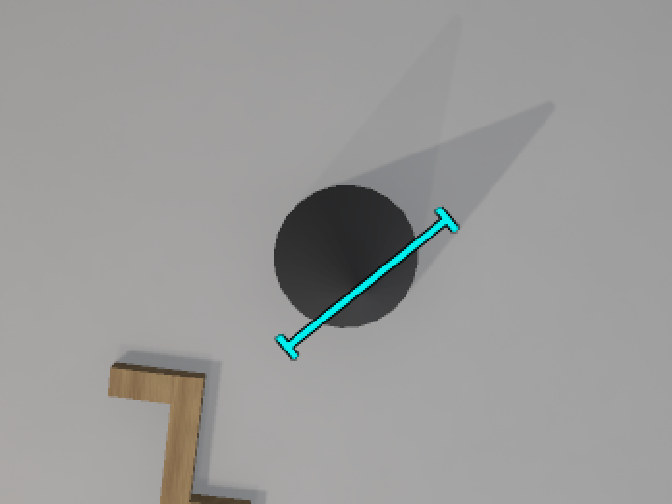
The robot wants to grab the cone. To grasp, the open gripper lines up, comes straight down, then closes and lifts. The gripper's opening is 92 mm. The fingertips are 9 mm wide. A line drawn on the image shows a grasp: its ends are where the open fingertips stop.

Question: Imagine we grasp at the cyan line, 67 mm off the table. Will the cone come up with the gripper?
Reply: Yes
